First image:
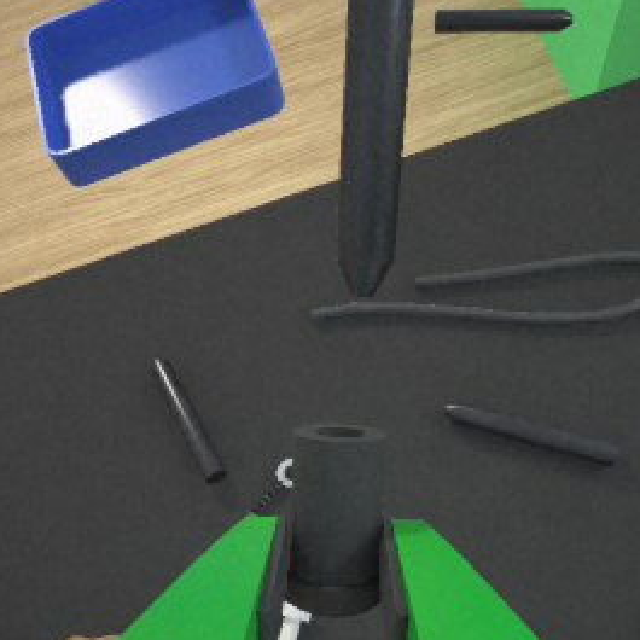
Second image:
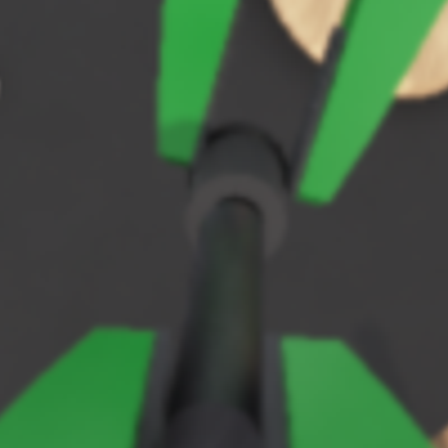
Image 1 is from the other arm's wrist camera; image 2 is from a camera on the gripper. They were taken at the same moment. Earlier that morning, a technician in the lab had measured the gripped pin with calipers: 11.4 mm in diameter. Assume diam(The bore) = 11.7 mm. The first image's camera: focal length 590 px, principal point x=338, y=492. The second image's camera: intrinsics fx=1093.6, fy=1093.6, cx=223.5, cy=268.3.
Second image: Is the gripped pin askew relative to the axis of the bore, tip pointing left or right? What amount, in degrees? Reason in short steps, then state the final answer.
Tip at x=232, y=219
50 mm back along its center line: x=222, y=332
If it were straight, that would be at x=226, y=333
The difference has a component of 4.2 px left
At about 7.05 px/mm, that's 4.2 / 7.05 = 0.6 mm
Its back end leans asin(0.6 / 50) = 1° that way, so its tip points right
Answer: right, 1 degree
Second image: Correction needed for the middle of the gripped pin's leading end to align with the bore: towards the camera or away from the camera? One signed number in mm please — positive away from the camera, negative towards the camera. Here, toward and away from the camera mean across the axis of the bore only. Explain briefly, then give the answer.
The second image: tip at x=232, y=219, bore at x=235, y=222
The first image: tip at x=362, y=296, bore at x=340, y=432
Let g be the gap along the axis, d the offset away from the second image's camera, and s the offset to the right in the second image
s ≈ -0.6 mm
In the second image it looks -0.4 mm out along the axis: 0.32 g + 0.95 d = -0.4
In the first image it looks 26.6 mm out along the axis: 0.98 g + 0.18 d - 0.05 s = 26.6
Solving: g = 29.0 mm, d = -10.2 mm
Answer: 10.2
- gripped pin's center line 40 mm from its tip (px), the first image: x=377, y=57
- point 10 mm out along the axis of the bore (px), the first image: x=342, y=387
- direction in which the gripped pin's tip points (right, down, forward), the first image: [-0.06, 0.96, 0.28]
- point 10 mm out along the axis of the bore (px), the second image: x=235, y=237
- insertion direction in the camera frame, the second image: [0.03, -0.36, 0.93]
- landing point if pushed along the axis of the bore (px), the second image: x=235, y=175
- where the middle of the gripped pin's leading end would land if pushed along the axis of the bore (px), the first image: x=354, y=441
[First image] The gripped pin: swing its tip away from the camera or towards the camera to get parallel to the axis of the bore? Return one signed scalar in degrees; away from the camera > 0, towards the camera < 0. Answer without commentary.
0
